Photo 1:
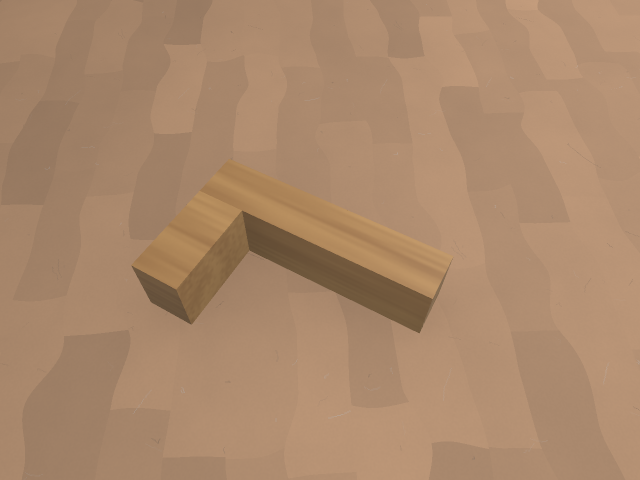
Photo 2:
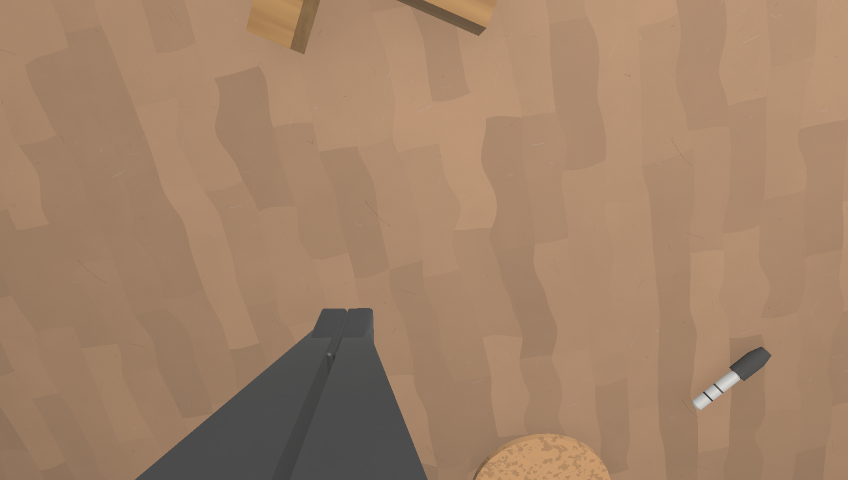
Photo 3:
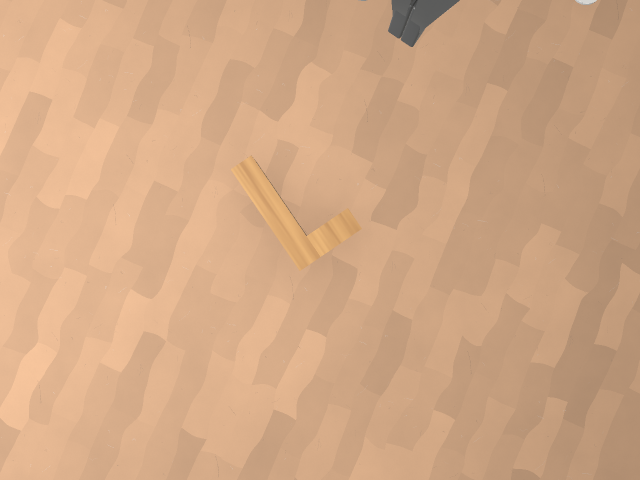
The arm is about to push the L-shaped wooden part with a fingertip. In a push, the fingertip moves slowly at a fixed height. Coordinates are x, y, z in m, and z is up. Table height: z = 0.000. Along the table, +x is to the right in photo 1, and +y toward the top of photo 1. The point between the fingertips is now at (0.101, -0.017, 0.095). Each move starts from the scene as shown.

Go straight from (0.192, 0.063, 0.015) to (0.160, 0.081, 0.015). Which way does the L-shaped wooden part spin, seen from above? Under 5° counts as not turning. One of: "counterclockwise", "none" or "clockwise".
none

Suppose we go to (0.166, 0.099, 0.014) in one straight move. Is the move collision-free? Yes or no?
No

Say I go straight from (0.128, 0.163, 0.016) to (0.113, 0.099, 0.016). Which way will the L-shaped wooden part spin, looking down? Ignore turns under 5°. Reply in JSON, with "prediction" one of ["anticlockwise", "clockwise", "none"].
{"prediction": "anticlockwise"}

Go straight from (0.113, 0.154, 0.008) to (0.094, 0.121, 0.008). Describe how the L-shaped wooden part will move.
It slides, and turns counterclockwise by about 20° (seen from above).

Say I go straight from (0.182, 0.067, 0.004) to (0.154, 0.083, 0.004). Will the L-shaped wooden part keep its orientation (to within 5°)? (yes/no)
yes

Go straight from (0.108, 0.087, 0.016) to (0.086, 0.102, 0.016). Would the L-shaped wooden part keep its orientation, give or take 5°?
No.

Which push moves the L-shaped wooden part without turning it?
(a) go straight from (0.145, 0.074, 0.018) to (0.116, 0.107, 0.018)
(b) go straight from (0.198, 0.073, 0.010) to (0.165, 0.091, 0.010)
(b)

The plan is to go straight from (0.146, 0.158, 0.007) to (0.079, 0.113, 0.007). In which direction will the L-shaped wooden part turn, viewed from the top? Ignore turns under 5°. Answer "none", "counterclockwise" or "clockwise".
counterclockwise

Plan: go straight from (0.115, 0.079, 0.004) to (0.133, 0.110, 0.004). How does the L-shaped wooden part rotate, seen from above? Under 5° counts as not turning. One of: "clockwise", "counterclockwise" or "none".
counterclockwise

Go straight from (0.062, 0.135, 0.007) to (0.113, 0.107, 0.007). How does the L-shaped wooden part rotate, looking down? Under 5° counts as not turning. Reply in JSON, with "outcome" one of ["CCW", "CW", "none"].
{"outcome": "none"}

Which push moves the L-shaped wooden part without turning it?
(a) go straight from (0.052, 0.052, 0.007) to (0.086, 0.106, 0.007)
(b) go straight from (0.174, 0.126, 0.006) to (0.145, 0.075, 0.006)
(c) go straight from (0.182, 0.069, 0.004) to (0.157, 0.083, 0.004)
(c)

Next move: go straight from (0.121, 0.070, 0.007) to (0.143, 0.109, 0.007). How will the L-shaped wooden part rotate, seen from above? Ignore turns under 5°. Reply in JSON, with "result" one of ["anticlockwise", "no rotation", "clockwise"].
{"result": "anticlockwise"}
